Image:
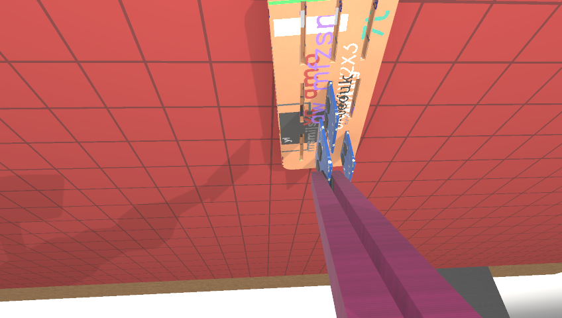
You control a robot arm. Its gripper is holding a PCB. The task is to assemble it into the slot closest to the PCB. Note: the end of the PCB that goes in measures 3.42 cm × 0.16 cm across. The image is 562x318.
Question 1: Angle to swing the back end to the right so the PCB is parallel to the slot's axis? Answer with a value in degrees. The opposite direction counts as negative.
-1

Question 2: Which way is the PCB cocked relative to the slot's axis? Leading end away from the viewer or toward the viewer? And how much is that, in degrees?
away, 8°

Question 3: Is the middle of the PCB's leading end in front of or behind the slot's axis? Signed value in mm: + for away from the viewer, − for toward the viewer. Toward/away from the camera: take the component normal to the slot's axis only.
1.3

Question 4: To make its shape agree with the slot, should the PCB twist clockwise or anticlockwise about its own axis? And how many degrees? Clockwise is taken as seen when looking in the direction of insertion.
anticlockwise, 3°

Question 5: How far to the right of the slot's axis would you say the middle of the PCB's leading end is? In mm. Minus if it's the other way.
6.5

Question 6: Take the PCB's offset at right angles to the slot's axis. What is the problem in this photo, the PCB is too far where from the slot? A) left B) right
B

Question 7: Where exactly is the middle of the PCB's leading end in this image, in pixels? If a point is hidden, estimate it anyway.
(318, 140)

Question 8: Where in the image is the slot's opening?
(302, 104)

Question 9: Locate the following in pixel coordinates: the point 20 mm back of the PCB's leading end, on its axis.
(323, 166)

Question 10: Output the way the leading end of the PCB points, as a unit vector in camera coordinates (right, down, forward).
[-0.06, -0.75, 0.66]

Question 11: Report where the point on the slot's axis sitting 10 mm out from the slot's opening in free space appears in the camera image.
(303, 115)

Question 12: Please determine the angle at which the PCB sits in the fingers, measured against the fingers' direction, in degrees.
32°

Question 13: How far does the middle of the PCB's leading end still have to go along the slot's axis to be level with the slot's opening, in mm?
30.0 mm

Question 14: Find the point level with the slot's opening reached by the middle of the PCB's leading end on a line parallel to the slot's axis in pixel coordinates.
(312, 103)
